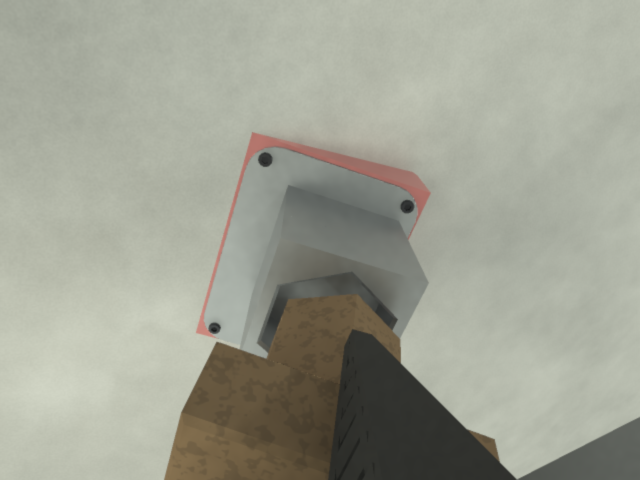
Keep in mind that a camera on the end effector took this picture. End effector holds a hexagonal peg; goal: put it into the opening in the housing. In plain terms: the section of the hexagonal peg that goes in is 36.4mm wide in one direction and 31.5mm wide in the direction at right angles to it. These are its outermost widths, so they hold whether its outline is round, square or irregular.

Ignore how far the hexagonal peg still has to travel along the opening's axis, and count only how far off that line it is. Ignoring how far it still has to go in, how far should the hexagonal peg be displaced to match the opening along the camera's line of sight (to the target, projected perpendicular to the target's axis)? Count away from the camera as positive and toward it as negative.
-0.7 mm
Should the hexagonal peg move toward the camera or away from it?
toward
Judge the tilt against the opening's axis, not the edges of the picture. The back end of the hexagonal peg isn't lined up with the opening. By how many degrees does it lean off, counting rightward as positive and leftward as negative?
-10°
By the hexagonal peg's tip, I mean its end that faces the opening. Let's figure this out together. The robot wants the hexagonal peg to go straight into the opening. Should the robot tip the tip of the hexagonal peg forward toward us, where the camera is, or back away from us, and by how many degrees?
Back away from us, 4 degrees.
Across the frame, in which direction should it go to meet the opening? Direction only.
left
